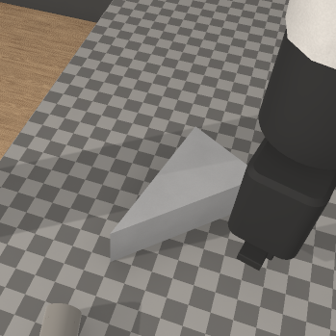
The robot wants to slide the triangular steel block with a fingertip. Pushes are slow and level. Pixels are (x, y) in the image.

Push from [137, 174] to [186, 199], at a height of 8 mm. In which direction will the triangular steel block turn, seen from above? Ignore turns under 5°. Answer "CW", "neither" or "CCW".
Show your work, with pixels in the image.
In the image, it goes mostly right.
The center of mass is at [189, 191]. Projected to the push's height, it's at [187, 199].
The push's line passes through the center of mass.
Pushing right, through the center of mass, slides it with almost no turn.
Answer: neither
